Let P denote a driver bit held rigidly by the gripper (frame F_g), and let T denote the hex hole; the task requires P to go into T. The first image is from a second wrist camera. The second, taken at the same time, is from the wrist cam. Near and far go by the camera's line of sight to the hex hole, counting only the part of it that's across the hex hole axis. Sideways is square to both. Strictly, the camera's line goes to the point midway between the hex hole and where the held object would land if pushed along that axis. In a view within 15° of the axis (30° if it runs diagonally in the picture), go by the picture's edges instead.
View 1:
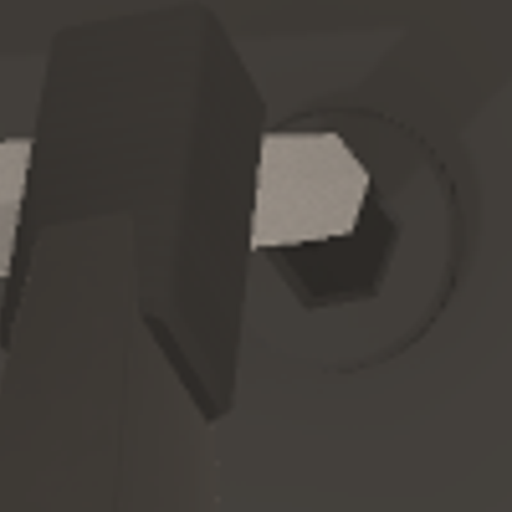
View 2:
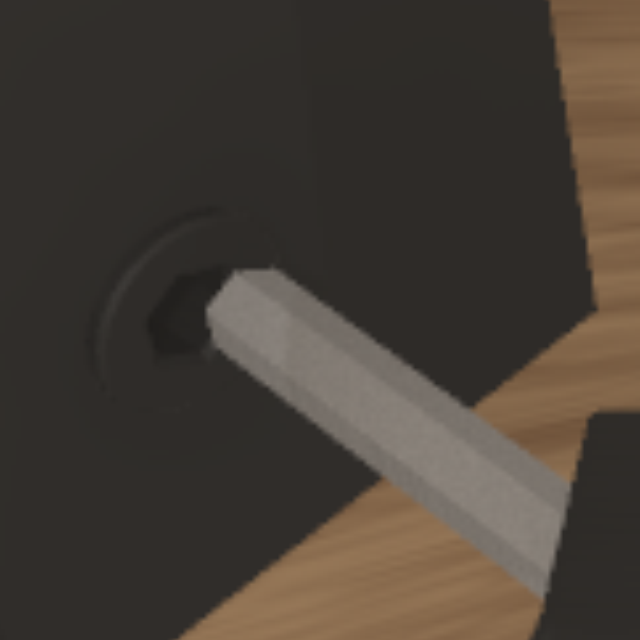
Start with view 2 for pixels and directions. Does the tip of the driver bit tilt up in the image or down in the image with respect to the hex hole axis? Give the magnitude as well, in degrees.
3° up

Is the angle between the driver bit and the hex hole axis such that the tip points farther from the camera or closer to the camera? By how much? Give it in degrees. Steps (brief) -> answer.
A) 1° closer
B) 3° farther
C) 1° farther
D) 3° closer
Tip at (242, 304)
30 mm back along its center line: (533, 523)
If it were straight, that would be at (562, 512)
The difference has a component of 16.6 px closer to the camera
At about 9.03 px/mm, that's 16.6 / 9.03 = 1.8 mm
Its rear end leans asin(1.8 / 30) = 3° that way, so its tip points farther from the camera
Answer: B

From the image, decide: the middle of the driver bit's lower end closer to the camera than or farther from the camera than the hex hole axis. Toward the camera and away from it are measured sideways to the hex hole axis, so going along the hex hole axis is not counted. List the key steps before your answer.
View 2: tip at (242, 304), hex hole at (195, 316)
View 1: tip at (319, 187), hex hole at (332, 236)
Let g be the gap along the axis, d the offset away from view 2's camera, and s the offset downward in view 2
s ≈ -2.3 mm
In view 2 it looks 1.9 mm out along the axis: 0.75 g + 0.67 d + 0.01 s = 1.9
In view 1 it looks 1.1 mm out along the axis: 0.32 g - 0.68 d - 0.66 s = 1.1
Solving: g = 1.4 mm, d = 1.3 mm
Answer: farther

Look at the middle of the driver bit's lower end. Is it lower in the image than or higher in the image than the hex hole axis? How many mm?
2.3 mm higher
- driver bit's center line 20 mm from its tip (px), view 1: (183, 197)
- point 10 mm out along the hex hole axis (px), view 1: (272, 229)
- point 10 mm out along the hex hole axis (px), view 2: (295, 382)
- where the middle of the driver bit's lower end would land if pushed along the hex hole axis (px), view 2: (228, 295)
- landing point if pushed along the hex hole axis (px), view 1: (327, 189)

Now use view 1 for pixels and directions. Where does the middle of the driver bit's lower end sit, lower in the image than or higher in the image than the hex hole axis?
higher

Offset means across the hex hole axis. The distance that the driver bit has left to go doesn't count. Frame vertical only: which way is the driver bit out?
Toward the top
